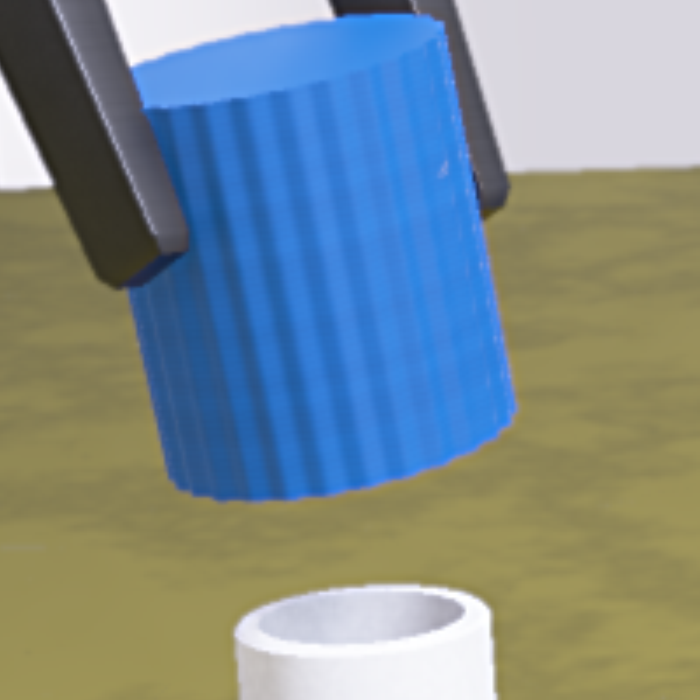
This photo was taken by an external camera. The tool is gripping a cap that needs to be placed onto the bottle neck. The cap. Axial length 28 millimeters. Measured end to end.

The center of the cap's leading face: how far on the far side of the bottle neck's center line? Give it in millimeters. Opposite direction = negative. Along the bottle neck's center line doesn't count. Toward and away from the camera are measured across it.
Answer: 1.2

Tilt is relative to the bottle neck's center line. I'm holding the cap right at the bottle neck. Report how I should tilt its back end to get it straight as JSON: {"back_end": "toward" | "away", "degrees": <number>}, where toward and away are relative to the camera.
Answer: {"back_end": "away", "degrees": 5}

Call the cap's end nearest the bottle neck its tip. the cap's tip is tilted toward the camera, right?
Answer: no
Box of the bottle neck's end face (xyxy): [235, 585, 488, 651]
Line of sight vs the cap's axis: 74 degrees
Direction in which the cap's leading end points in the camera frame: [0.18, 0.95, 0.26]

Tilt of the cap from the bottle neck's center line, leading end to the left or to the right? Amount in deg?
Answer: Right, 7 degrees

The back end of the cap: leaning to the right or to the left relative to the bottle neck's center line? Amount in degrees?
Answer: Left, 7 degrees
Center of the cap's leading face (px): [342, 439]
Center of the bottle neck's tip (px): [361, 617]
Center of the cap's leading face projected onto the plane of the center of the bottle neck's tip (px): [354, 613]
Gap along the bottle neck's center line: 12.8 mm
